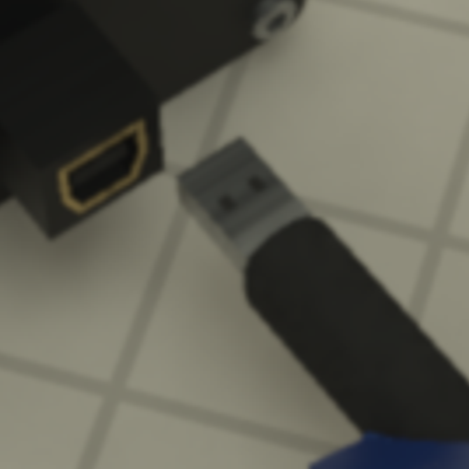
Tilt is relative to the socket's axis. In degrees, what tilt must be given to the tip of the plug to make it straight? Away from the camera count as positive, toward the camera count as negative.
-2°

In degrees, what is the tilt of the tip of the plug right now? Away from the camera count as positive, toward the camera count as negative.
+2°

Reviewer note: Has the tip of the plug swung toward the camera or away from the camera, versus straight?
The tip has swung 2° away from the camera.

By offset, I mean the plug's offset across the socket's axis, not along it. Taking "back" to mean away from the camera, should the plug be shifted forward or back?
forward

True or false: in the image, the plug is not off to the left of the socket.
True

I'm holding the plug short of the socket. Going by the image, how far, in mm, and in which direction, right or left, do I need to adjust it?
7.6 mm, left

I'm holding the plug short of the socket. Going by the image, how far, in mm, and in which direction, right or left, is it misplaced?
7.6 mm, right
